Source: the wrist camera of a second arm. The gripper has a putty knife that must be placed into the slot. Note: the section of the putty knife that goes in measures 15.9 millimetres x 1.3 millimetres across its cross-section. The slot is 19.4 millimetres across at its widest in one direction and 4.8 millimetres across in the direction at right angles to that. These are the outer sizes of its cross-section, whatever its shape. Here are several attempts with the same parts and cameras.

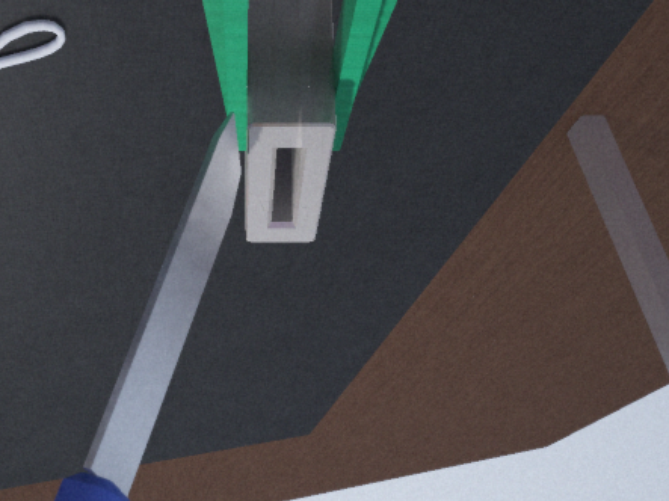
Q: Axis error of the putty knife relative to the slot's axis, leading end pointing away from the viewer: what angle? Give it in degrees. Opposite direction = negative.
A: 4
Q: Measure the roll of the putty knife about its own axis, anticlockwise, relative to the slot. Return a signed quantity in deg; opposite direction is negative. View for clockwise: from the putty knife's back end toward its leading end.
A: 7
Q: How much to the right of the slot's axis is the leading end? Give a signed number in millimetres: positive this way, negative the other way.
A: -9.5

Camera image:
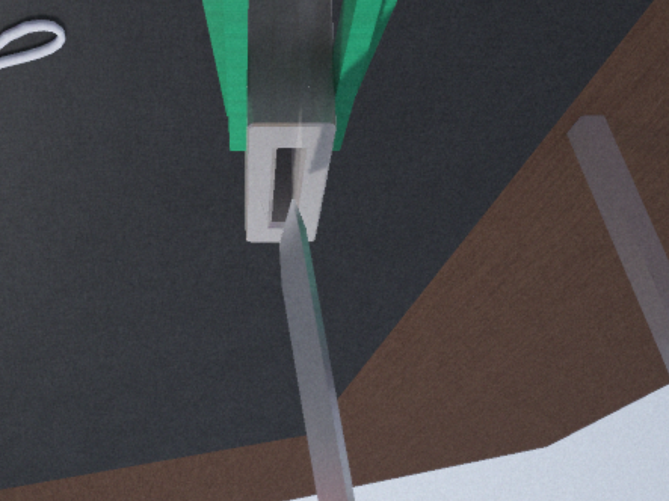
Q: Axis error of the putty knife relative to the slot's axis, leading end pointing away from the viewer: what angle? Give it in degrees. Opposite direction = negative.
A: 0
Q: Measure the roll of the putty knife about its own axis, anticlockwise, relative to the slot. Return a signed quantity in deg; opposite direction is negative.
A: -8
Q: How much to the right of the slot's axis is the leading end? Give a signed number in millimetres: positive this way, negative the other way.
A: 0.2

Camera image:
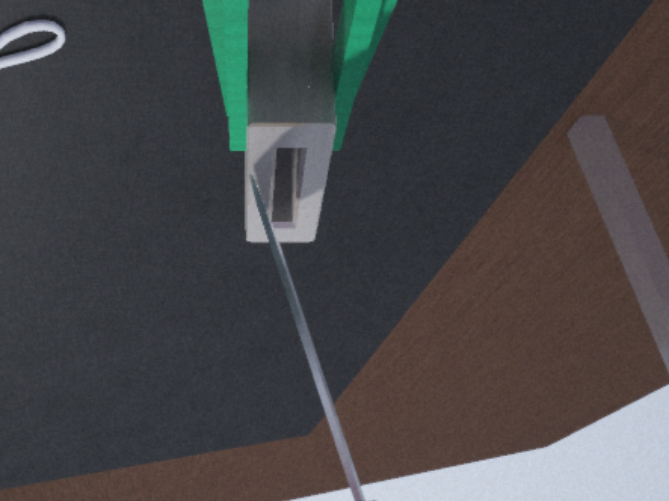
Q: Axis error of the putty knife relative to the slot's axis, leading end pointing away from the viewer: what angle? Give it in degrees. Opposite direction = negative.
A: -2
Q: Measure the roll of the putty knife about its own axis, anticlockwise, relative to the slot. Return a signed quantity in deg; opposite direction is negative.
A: 18
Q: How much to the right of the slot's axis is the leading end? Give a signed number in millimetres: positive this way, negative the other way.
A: -5.6

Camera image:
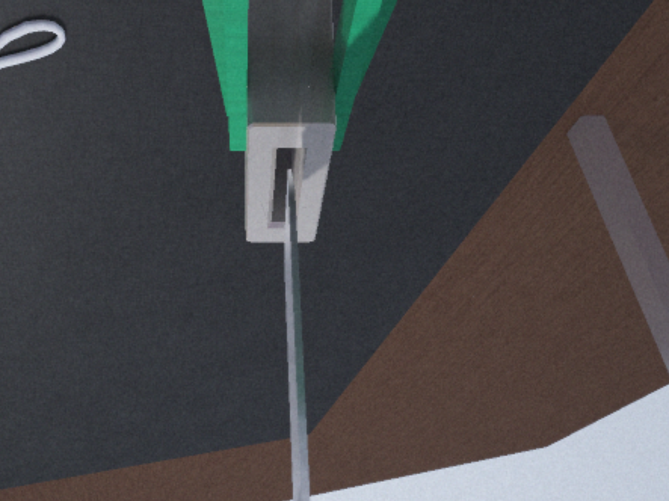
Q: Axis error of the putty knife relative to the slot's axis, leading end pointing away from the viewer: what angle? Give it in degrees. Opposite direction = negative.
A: 9
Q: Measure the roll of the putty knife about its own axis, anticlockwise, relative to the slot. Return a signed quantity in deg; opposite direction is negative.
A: 2
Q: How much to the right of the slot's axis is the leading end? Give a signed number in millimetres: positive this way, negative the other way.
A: 0.5

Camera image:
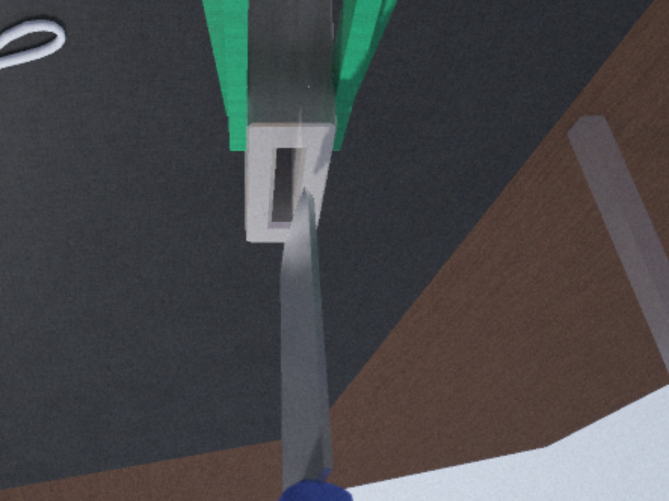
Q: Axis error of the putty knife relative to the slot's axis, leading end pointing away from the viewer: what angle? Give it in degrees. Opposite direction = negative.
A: 21
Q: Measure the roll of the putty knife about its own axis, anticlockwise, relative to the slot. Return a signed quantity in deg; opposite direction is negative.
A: -14
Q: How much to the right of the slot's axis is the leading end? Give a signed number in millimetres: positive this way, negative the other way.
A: 1.9

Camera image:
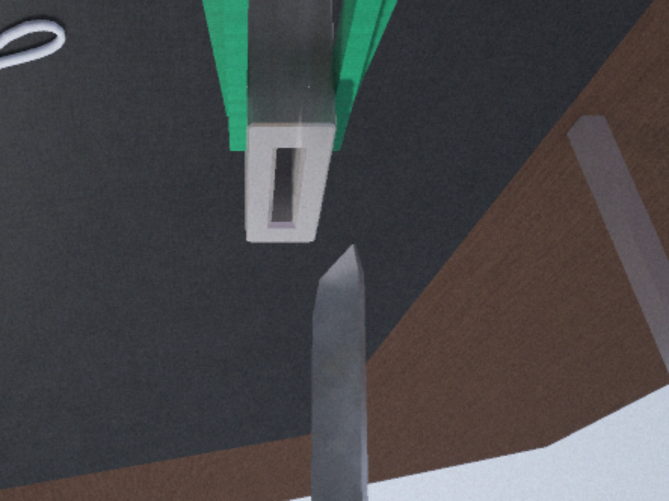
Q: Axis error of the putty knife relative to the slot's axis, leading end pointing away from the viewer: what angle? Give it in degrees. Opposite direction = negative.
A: 4
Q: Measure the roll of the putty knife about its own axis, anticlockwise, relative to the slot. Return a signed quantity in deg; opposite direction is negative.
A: -25
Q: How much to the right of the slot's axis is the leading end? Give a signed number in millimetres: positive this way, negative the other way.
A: 10.1

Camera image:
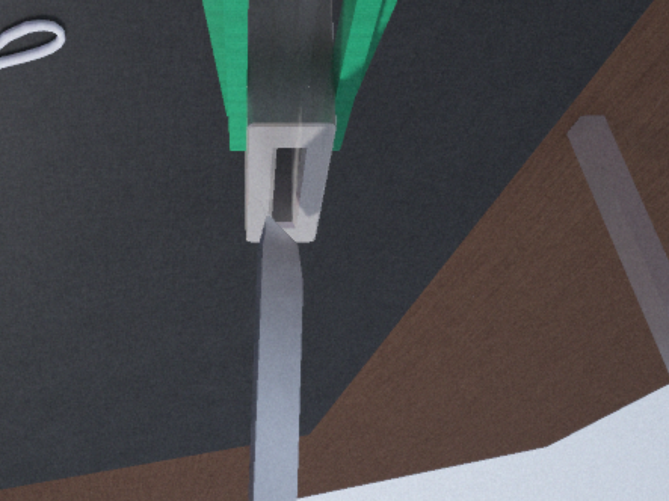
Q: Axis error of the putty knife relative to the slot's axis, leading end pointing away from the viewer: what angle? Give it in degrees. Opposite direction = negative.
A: -3
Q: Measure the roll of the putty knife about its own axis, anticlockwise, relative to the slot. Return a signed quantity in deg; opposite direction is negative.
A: 37
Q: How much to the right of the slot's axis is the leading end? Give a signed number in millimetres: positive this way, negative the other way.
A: -0.7

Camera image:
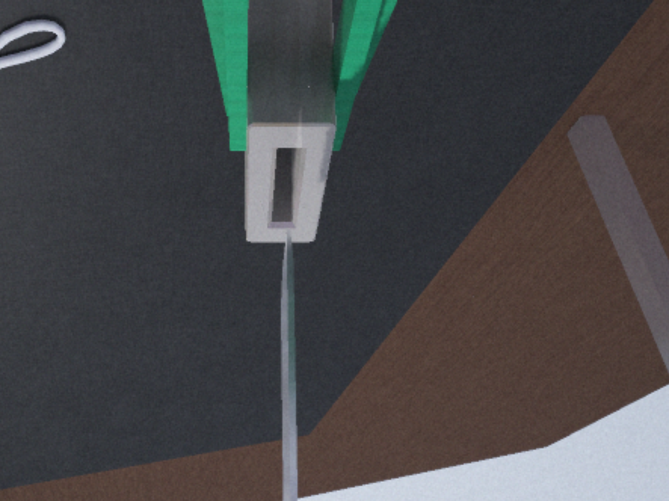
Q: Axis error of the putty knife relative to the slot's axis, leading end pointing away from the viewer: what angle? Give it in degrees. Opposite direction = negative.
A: 0
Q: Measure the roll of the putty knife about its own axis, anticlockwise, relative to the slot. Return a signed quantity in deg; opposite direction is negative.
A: 0
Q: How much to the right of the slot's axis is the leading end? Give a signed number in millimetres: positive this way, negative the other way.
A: 0.0
